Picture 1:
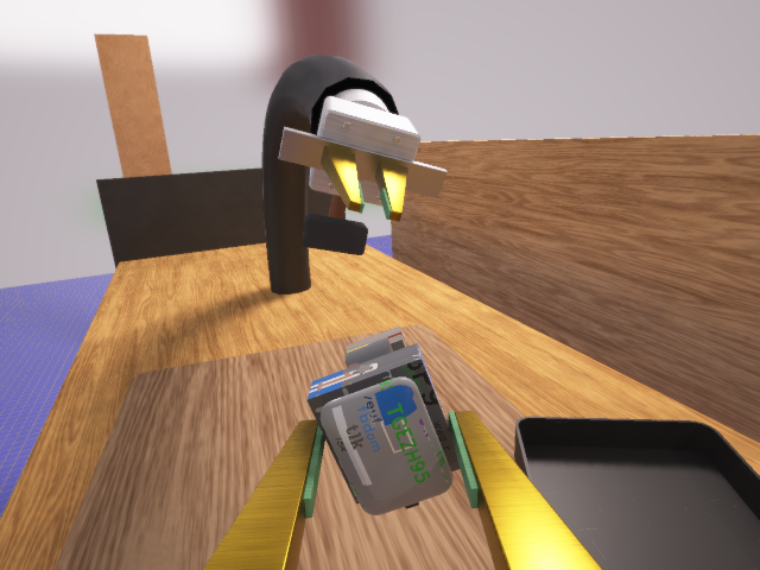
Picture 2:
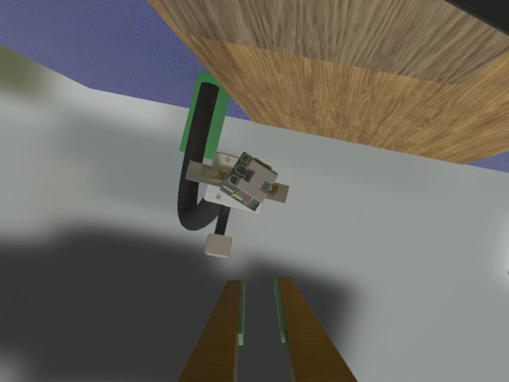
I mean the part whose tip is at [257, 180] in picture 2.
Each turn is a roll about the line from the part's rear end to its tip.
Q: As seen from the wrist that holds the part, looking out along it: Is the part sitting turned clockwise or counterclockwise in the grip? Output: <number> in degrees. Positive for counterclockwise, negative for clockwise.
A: 18

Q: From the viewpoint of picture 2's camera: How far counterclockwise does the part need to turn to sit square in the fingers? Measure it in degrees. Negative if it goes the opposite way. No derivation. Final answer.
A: 18

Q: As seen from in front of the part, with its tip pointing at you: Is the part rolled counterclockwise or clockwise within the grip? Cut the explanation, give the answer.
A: clockwise
